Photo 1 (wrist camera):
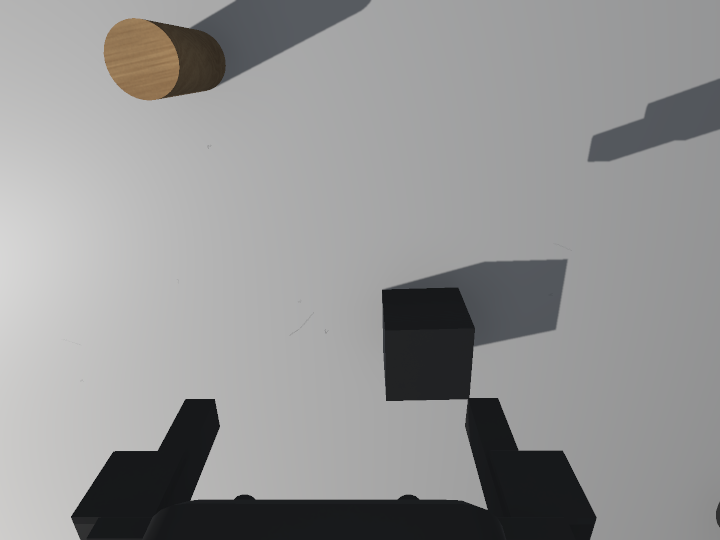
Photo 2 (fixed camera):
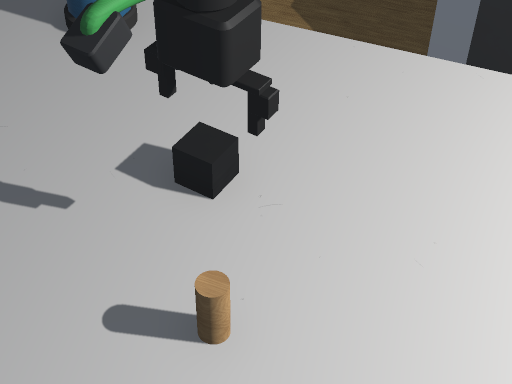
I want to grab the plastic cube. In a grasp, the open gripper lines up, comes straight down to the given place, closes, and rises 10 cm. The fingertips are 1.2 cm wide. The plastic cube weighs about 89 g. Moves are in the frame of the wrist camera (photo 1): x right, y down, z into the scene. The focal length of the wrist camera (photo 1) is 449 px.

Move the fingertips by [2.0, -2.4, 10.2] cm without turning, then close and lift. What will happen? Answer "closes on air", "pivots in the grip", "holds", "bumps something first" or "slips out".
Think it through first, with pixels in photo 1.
Open fingertips: [312, 310] and [458, 309]
Their height above the table: 2.6 cm
Way in: a finger hits the plastic cube at [475, 328].
Answer: bumps something first
